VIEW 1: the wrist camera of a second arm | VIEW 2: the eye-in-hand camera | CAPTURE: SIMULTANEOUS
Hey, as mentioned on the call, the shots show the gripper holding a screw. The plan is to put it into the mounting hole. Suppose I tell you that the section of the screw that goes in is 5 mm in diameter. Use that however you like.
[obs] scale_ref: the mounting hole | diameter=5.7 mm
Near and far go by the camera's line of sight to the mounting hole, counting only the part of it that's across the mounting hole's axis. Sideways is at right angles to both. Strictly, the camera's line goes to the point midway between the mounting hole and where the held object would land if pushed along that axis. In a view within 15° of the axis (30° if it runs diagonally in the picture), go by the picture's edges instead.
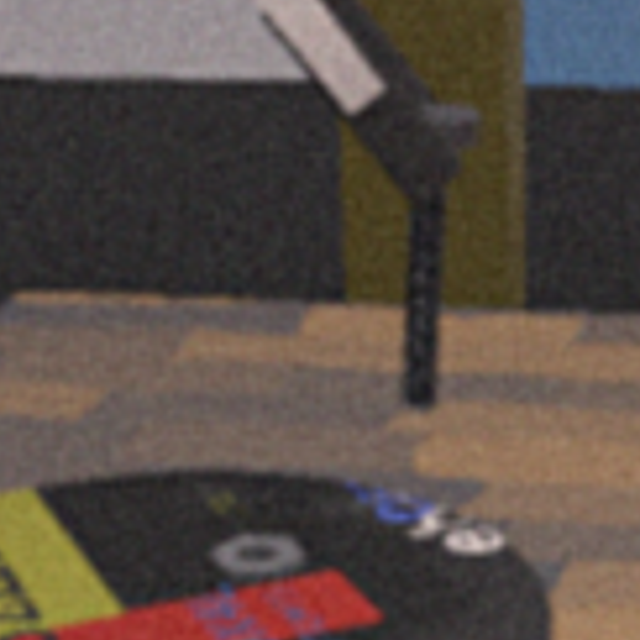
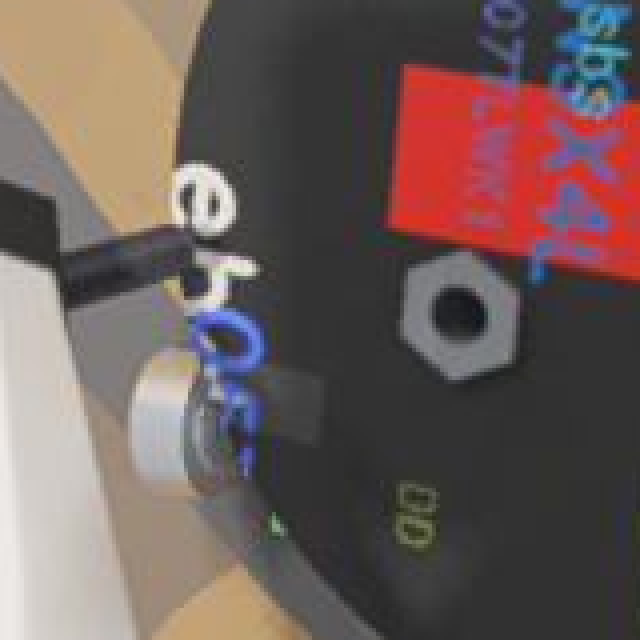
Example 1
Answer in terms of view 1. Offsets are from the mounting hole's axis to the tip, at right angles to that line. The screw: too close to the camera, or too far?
Too far

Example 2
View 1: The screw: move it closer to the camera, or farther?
Closer

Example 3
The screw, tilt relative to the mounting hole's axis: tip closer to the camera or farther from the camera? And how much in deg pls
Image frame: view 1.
closer, 2.2°

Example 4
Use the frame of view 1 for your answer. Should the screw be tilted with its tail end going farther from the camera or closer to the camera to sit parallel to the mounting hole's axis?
closer
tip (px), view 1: [417, 407]
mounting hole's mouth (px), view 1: [257, 553]
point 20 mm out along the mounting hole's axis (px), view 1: [249, 409]
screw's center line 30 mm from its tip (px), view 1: [428, 175]
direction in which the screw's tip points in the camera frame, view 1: [-0.04, 0.92, 0.39]
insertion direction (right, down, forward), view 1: [0.03, 0.90, 0.43]
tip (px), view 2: [175, 249]
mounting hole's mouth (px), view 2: [459, 315]
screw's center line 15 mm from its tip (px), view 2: [82, 276]
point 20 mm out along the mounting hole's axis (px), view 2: [375, 359]
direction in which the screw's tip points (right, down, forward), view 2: [0.61, -0.04, 0.79]
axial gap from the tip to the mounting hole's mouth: 18.4 mm
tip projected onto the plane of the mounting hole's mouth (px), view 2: [262, 218]
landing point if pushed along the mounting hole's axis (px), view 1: [421, 539]
